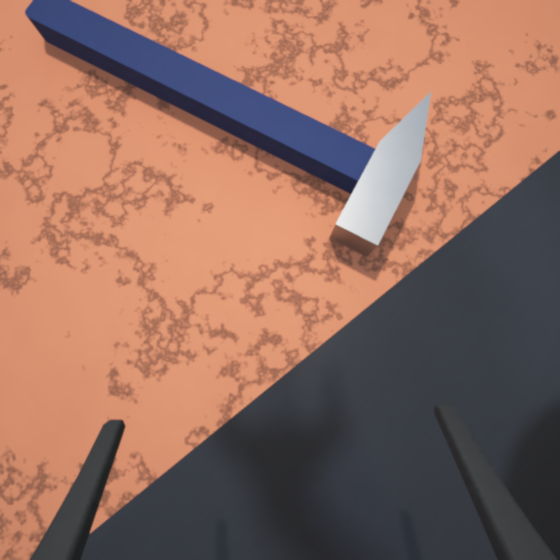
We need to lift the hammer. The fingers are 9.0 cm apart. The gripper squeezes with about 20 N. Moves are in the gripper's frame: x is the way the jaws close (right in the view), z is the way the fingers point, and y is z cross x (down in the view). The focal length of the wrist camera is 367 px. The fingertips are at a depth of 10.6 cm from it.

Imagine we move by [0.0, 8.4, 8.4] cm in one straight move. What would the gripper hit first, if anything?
The table
